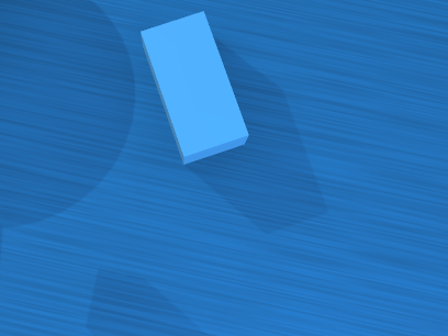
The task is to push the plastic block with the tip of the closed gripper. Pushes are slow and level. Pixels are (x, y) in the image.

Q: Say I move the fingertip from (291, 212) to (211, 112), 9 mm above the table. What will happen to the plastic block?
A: It slides along with almost no turn.
